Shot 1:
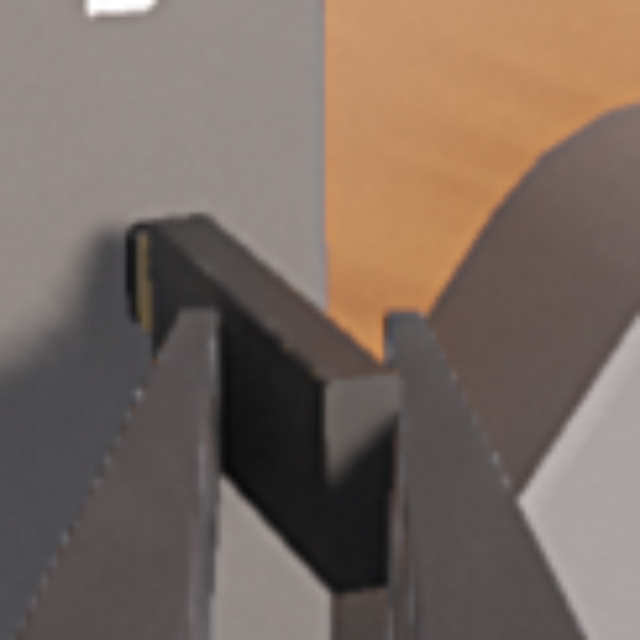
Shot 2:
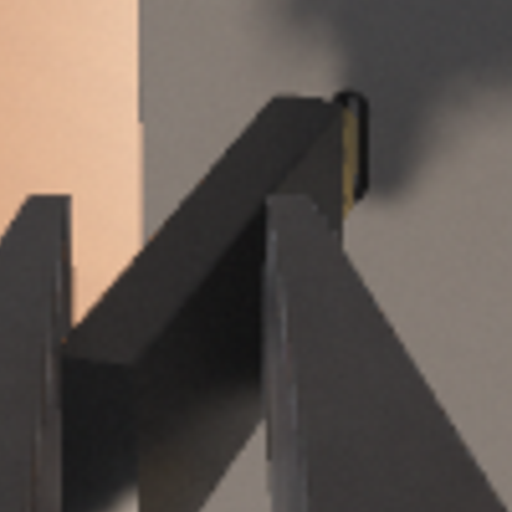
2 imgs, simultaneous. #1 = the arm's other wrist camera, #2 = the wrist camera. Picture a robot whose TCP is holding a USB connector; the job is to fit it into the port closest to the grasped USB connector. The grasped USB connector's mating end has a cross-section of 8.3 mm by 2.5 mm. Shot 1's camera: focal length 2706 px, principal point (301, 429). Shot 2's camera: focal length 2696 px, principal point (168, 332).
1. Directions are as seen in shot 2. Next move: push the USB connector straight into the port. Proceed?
Yes. It's lined up and straight, so slide it straight in.
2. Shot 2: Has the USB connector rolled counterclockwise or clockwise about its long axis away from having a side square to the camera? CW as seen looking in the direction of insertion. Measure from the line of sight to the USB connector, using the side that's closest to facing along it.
Counterclockwise
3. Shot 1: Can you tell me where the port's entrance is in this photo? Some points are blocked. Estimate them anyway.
(143, 272)
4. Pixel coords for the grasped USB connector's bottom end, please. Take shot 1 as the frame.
(153, 282)
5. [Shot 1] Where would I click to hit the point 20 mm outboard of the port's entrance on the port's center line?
(219, 347)
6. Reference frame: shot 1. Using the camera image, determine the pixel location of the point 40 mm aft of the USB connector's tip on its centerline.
(325, 448)
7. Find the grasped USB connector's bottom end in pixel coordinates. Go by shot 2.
(338, 160)
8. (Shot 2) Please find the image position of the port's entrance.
(349, 147)
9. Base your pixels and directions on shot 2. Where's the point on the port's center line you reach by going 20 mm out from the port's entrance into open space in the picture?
(263, 261)
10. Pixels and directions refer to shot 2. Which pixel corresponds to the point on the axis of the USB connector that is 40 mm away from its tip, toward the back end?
(140, 421)
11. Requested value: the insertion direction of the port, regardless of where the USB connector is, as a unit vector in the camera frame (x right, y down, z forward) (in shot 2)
[0.33, -0.42, 0.84]
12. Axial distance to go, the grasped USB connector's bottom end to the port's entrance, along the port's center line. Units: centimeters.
0.26 cm
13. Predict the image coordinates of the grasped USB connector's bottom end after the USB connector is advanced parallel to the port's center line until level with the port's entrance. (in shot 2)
(348, 146)
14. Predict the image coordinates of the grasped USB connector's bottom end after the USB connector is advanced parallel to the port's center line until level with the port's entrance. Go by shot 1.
(144, 273)
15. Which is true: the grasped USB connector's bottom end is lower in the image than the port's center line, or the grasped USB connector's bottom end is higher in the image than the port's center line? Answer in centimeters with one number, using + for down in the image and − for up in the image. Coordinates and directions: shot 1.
0.00
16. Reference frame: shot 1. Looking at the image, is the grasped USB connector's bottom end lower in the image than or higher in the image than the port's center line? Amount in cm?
0.00 cm
